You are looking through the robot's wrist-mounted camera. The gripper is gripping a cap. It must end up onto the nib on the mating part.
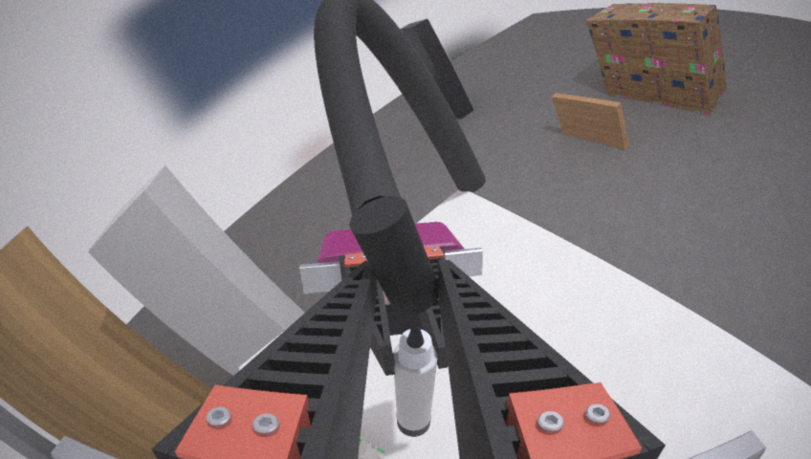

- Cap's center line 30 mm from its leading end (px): (387, 236)

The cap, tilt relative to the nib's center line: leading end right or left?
Right

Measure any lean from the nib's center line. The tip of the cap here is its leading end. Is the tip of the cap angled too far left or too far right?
Too far right
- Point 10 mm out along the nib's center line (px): (415, 316)

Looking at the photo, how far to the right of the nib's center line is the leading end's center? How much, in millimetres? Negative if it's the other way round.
-0.4
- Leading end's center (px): (415, 295)
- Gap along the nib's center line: 20.4 mm
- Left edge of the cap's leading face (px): (390, 300)
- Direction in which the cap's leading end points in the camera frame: [0.32, 0.77, 0.56]

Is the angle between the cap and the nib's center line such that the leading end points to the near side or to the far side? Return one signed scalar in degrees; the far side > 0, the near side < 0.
0

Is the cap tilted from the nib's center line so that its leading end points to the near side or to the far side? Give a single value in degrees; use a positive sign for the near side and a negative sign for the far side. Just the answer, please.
0
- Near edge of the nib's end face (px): (415, 335)

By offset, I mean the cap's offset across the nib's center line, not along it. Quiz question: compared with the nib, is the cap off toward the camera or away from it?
Away from it

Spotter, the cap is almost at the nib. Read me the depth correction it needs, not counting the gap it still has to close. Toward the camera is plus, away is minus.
+1.6 mm
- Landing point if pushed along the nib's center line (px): (414, 328)
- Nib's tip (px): (415, 331)
